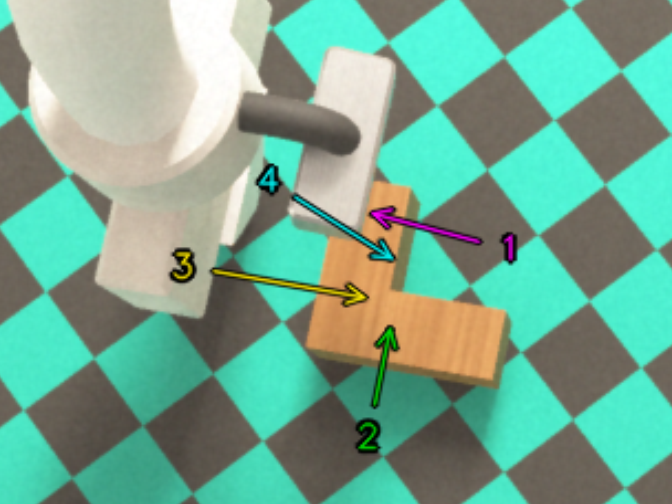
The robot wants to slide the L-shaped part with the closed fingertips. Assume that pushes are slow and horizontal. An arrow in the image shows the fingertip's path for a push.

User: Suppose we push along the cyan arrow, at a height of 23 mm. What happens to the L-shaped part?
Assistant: It slides, and turns clockwise by about 10° (seen from above).
